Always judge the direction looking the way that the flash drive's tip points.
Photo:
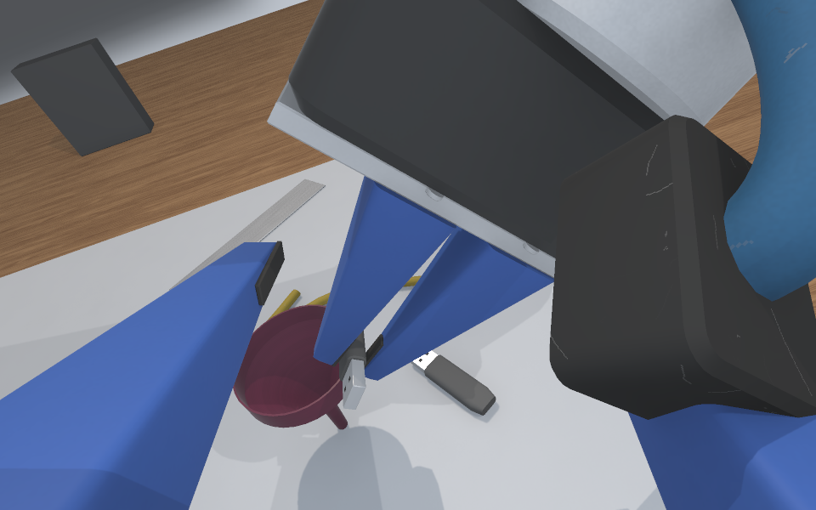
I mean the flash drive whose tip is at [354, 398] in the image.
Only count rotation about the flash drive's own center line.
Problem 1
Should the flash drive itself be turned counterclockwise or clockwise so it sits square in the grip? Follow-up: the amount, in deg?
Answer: Counterclockwise, 12 degrees
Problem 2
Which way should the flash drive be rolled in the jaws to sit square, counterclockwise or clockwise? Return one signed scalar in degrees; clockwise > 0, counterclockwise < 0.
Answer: -12
